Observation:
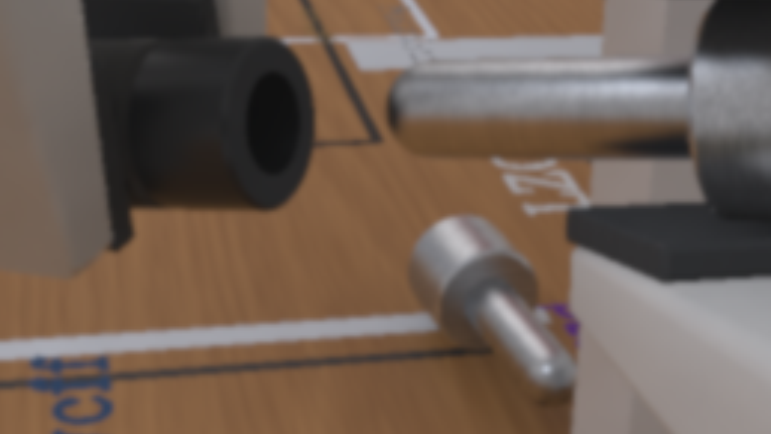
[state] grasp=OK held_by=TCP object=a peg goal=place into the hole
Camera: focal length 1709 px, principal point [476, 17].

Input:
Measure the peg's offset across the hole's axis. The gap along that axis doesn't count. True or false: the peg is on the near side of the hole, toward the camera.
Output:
False
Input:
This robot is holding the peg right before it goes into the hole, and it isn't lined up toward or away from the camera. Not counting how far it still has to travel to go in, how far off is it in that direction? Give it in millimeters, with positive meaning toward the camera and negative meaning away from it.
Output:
-2 mm
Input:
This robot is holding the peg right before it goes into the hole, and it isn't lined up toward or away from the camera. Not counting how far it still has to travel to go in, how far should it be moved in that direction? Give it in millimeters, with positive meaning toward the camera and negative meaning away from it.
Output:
+2 mm
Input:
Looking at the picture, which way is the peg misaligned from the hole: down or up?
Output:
Up
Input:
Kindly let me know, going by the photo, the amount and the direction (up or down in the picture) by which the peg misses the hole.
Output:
Up, 1 mm
